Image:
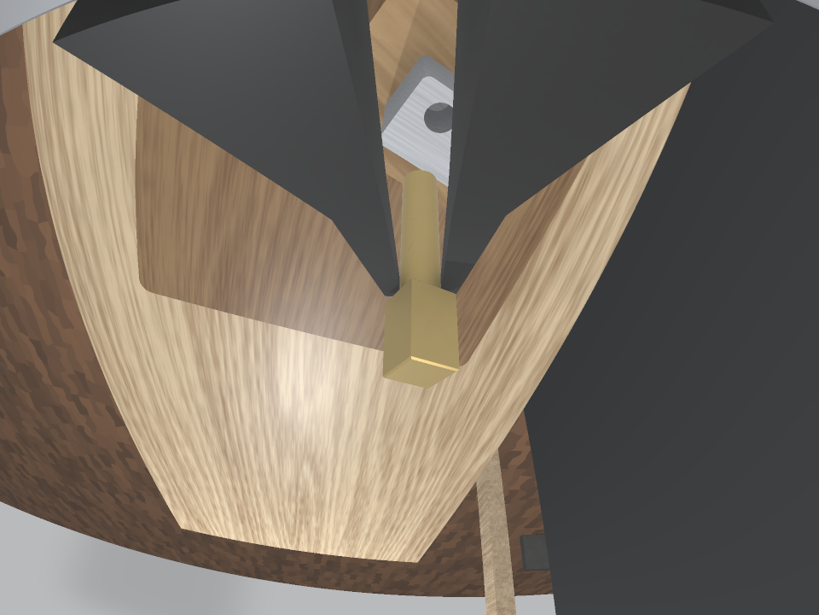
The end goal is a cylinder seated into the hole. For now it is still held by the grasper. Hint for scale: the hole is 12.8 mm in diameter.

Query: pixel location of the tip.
[419, 182]
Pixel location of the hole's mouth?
[440, 118]
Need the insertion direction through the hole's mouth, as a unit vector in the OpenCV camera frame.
[0.00, -0.66, 0.75]
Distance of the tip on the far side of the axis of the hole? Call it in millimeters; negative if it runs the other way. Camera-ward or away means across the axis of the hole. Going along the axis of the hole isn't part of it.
14
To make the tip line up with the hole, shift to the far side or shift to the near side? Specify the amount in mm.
Near side, 14 mm
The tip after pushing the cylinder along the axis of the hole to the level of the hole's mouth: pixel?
[418, 151]
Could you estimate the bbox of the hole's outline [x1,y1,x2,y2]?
[423, 102, 456, 133]
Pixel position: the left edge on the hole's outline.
[424, 119]
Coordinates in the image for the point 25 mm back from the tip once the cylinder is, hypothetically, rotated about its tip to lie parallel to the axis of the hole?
[421, 218]
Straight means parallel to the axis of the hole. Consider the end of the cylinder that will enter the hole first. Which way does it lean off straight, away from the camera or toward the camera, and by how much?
Toward the camera, 16°
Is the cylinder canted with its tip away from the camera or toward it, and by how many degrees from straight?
Tip toward the camera, 16°
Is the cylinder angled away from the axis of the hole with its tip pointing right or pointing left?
Right
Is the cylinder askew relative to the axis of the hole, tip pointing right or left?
Right
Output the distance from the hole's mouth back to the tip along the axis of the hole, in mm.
29 mm
